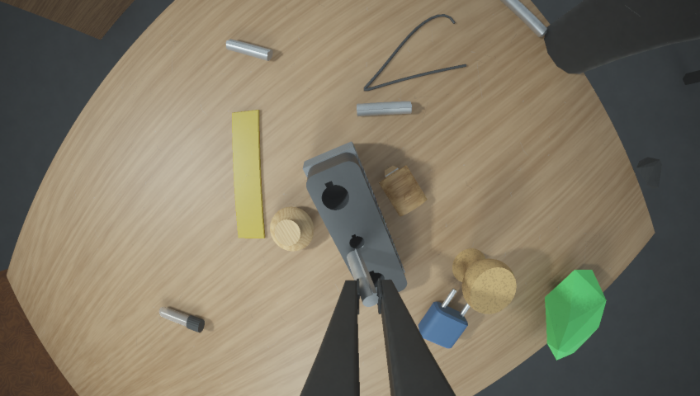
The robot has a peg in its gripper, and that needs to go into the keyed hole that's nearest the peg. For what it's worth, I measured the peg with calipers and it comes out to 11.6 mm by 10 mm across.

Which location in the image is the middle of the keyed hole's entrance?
x=357, y=242
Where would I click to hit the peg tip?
x=354, y=256
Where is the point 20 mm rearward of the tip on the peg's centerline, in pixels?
x=361, y=276
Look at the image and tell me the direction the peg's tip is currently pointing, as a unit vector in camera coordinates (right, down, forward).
[-0.23, -0.49, 0.84]
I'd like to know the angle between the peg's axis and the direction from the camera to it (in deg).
43
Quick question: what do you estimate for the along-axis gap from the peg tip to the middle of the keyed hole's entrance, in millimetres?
4.9
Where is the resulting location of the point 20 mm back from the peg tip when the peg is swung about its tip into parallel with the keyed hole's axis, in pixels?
x=356, y=274
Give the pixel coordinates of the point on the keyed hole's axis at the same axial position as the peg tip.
x=357, y=246
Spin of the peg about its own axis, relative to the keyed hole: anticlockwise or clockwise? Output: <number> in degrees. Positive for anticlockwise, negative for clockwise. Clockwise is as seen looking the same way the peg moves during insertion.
-42
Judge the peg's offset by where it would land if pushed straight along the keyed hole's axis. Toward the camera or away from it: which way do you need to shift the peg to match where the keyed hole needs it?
Toward
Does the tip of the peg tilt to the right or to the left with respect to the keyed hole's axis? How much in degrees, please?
8° left
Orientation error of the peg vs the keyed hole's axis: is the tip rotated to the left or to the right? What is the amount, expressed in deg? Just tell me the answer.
8° left
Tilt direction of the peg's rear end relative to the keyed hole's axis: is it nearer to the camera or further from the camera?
further
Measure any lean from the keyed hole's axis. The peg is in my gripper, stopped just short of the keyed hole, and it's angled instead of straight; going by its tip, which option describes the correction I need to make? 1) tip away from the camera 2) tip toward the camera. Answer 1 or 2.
1
